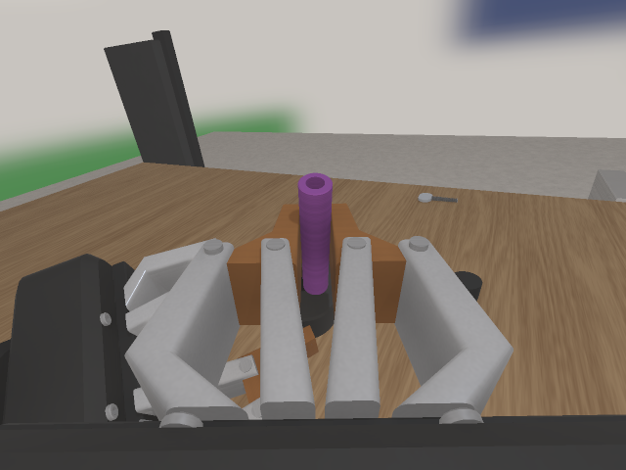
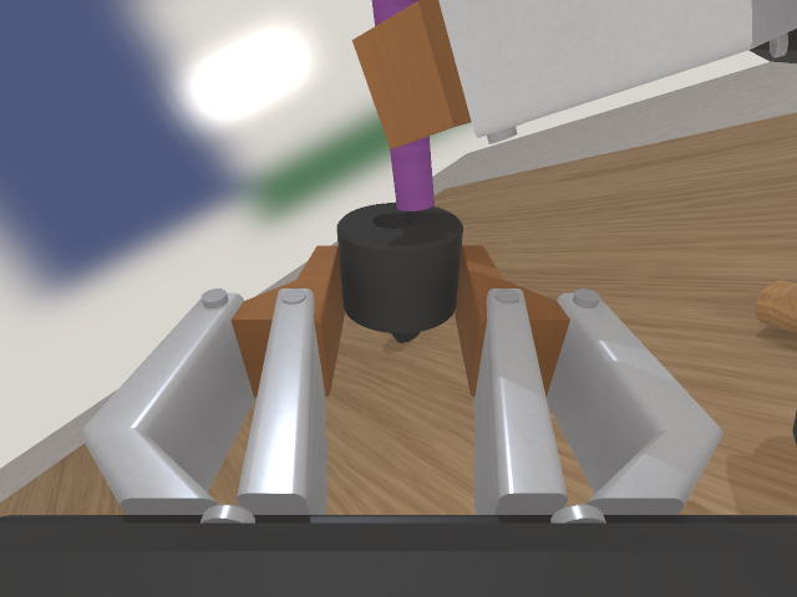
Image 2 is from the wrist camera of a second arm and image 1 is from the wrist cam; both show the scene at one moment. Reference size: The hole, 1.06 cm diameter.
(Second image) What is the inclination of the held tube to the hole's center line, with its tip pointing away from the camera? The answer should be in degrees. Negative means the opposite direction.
-3
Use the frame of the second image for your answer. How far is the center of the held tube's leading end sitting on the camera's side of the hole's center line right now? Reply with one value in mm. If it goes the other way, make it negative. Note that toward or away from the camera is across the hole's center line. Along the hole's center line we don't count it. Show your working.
The second image: tip at (415, 205), hole at (393, 220)
The first image: tip at (315, 284), hole at (302, 278)
Let g be the gap along the axis, d the offset away from the second image's camera, and s the offset to the right in the second image
s ≈ 5.4 mm
In the second image it looks 3.7 mm out along the axis: 0.94 g + 0.35 d - 0.01 s = 3.7
In the first image it looks 4.8 mm across the axis (right is positive): 0.96 d + 0.3 s = 4.8
Solving: g = 2.8 mm, d = 3.3 mm
So: -3.3
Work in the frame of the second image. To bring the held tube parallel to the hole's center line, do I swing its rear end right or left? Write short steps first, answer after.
Tip at (415, 205)
30 mm back along its center line: (402, 69)
If it were straight, that would be at (418, 68)
The difference has a component of 16.6 px left
At about 4.68 px/mm, that's 16.6 / 4.68 = 3.5 mm
Its rear end leans asin(3.5 / 30) = 7° that way, so its tip points right
So: right
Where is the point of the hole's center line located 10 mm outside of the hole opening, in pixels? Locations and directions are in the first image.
(301, 266)
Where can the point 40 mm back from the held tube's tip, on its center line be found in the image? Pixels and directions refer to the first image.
(315, 207)
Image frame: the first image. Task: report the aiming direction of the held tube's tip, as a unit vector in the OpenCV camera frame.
[0.01, 0.67, 0.75]
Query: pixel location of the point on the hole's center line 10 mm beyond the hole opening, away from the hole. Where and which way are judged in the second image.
(393, 179)
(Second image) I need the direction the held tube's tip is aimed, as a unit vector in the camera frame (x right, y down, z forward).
[0.12, 0.87, 0.47]
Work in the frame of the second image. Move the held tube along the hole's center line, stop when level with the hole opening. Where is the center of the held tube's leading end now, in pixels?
(415, 216)
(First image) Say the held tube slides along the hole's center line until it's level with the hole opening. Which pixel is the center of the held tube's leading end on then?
(315, 287)
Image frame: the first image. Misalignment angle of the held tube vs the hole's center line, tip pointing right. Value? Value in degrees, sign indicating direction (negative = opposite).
0
